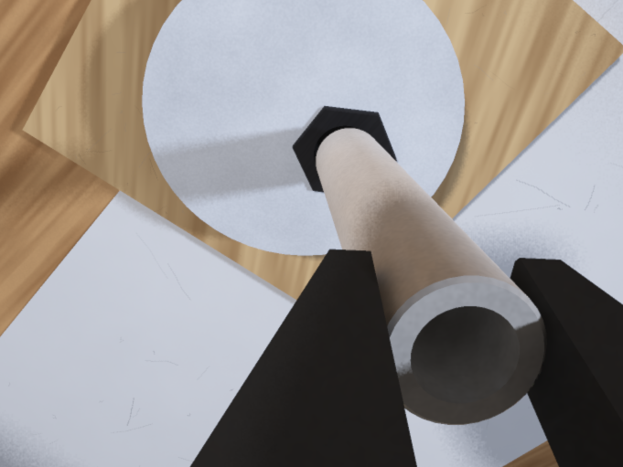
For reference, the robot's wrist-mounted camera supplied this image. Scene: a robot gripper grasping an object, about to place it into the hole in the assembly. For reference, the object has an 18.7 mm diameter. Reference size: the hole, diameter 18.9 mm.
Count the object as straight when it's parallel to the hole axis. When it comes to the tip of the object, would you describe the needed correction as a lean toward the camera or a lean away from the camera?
Toward
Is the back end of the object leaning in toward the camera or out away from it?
toward
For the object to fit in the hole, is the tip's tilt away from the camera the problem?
Yes
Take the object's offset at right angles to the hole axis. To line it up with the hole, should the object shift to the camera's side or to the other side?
the other side
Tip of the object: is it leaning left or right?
Left.
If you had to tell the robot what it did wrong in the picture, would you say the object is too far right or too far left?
I'd say it's too far right.
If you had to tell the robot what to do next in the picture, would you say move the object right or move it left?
I'd say move it left.
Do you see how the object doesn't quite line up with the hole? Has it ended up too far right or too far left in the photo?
It's ended up too far right.
